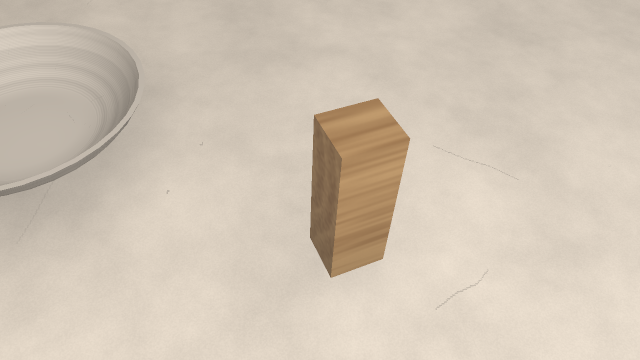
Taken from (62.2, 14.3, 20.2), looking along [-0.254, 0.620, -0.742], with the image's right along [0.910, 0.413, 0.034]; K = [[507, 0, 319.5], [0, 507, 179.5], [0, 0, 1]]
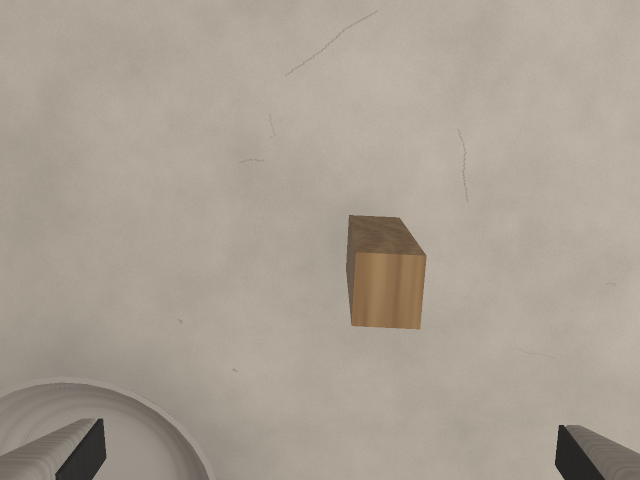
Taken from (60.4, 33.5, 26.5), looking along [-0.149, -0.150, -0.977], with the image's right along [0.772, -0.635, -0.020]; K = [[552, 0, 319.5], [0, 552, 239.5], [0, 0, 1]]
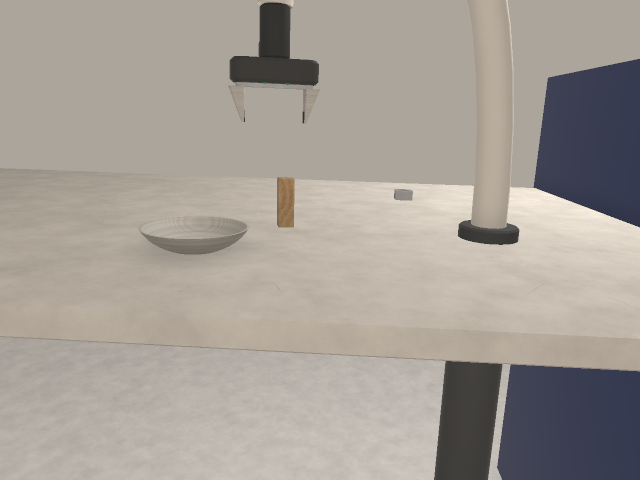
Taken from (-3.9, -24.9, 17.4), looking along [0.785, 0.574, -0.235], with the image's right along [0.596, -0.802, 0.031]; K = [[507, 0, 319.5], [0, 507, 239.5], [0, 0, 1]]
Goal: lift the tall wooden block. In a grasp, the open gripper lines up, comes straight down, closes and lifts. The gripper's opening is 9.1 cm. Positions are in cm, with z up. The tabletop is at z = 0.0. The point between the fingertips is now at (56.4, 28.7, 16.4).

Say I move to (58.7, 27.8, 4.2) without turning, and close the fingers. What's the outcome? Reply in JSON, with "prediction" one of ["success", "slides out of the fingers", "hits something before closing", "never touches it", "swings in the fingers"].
{"prediction": "success"}

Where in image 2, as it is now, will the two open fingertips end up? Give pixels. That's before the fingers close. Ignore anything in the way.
(276, 256) and (496, 257)
